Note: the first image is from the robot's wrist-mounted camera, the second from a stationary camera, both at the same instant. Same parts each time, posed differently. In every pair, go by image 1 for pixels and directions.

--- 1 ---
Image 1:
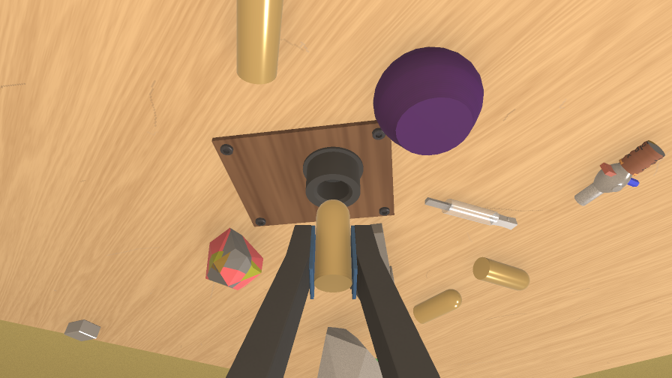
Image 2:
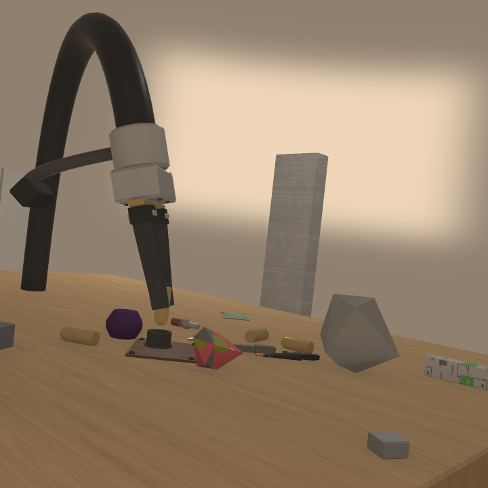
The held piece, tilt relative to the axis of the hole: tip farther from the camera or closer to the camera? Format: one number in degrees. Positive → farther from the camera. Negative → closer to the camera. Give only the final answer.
0
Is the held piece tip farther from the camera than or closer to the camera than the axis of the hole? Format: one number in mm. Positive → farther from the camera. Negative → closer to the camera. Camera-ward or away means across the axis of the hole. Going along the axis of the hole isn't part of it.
0

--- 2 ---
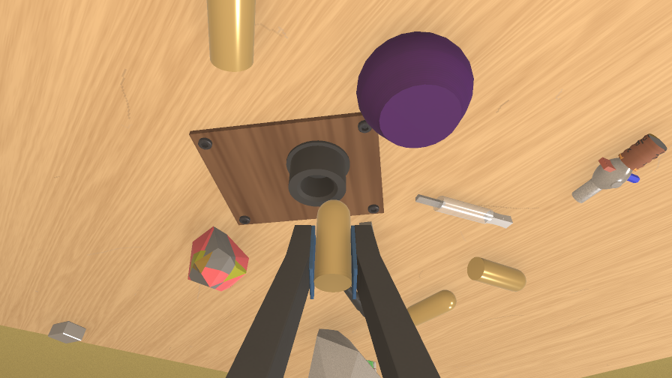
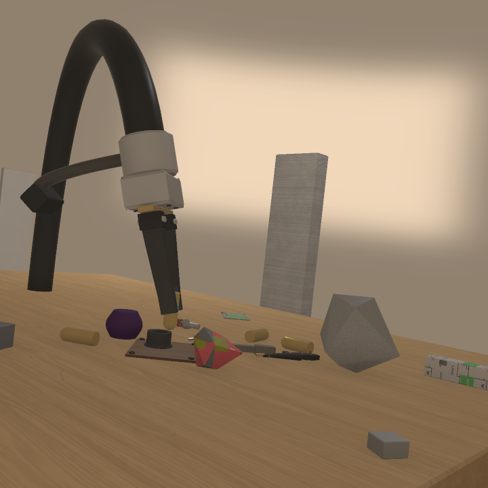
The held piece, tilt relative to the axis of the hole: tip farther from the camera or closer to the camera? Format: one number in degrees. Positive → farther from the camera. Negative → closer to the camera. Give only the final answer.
+1
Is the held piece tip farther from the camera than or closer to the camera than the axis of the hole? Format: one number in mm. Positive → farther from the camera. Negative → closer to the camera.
+9

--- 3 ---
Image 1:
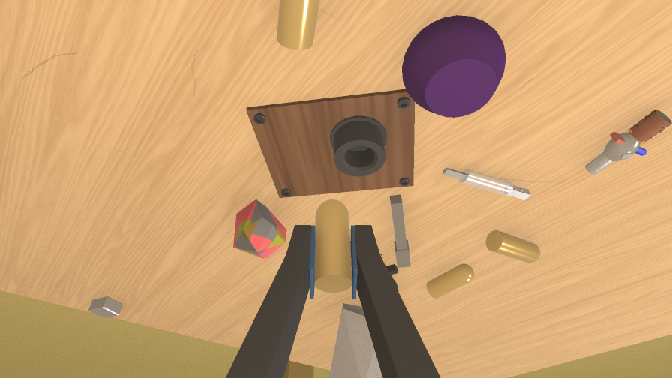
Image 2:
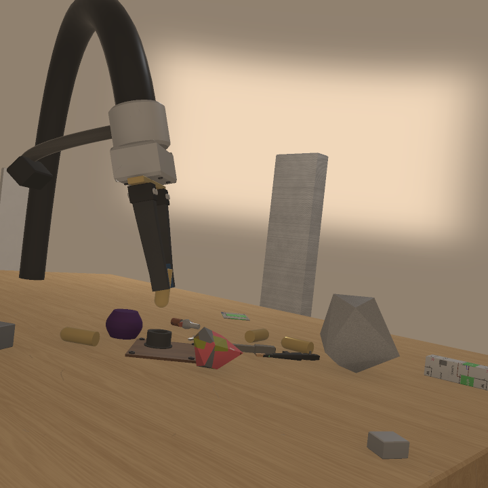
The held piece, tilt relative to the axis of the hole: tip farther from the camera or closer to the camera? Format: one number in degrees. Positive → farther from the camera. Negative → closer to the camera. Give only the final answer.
-1
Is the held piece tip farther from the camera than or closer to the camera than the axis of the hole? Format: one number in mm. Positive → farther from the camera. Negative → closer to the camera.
+1

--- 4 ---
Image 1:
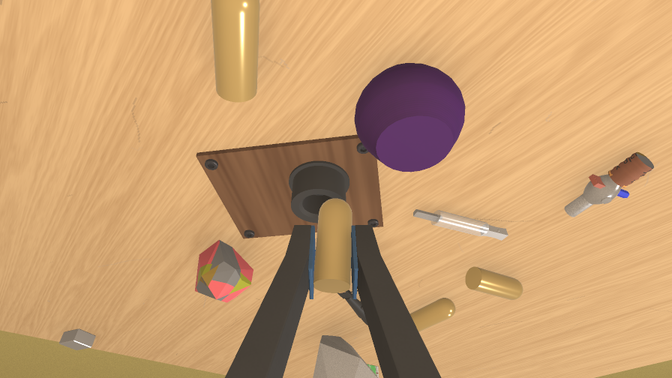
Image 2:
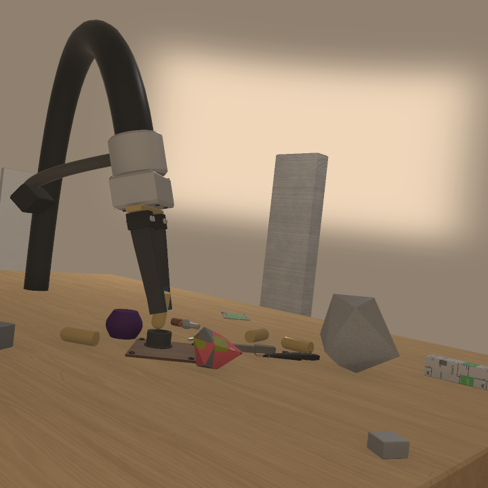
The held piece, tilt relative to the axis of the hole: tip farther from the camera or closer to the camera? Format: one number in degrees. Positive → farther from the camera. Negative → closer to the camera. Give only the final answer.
-6
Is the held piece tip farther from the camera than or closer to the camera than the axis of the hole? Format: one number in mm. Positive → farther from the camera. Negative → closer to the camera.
-5
